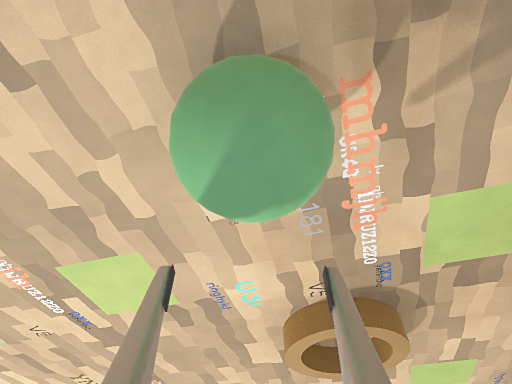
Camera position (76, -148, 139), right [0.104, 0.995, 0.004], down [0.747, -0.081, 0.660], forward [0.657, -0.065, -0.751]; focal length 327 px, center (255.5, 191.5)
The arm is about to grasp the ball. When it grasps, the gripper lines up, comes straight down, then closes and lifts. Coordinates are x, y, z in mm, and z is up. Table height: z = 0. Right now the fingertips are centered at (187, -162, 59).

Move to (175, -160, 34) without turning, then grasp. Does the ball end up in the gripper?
No

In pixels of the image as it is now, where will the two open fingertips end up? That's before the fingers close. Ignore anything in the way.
(180, 203) and (318, 205)

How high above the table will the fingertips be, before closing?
34 mm

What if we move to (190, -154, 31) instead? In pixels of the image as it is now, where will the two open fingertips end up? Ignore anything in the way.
(203, 221) and (330, 222)

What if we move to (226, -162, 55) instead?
(197, 307) and (319, 308)
